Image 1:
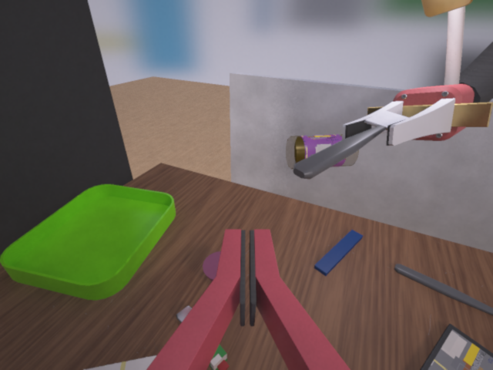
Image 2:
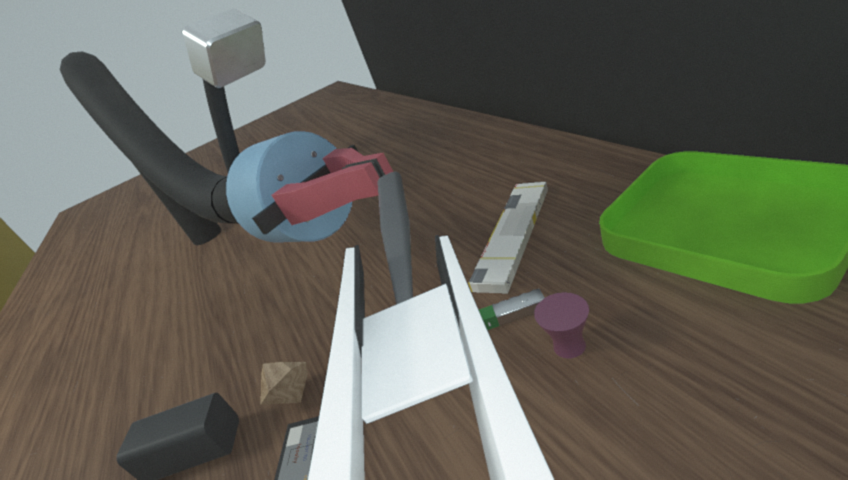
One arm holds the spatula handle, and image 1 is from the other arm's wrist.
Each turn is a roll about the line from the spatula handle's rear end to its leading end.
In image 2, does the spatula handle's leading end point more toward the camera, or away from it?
Away
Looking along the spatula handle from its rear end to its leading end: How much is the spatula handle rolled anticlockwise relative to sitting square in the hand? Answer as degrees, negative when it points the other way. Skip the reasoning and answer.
+19
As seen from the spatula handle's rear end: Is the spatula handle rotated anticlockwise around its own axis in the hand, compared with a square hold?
Yes
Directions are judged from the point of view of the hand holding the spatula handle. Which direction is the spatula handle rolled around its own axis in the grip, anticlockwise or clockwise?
Anticlockwise
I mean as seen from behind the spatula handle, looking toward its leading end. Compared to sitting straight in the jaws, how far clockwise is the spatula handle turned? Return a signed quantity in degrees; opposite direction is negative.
-19
